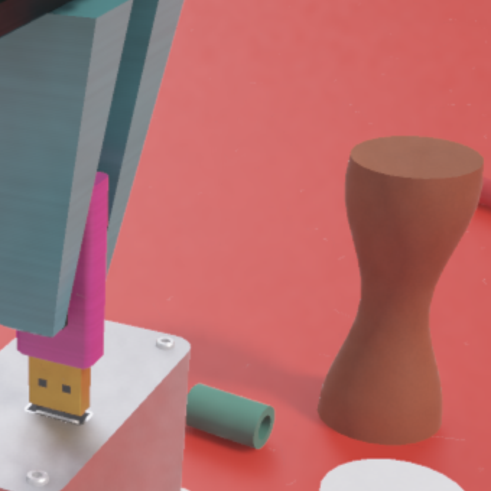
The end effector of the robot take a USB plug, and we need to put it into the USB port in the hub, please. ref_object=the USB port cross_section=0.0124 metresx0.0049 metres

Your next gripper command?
It's lined up and straight, so slide it straight in.
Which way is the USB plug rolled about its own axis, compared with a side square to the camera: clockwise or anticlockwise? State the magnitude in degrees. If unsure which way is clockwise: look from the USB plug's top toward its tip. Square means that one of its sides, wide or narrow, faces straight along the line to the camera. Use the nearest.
clockwise, 26°
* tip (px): [59, 405]
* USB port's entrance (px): [58, 411]
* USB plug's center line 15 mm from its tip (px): [59, 340]
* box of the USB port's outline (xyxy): [25, 399, 91, 424]
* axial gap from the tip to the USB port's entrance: 1.6 mm
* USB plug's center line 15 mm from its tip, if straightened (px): [59, 340]
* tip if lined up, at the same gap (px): [58, 405]
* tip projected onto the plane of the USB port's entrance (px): [59, 411]
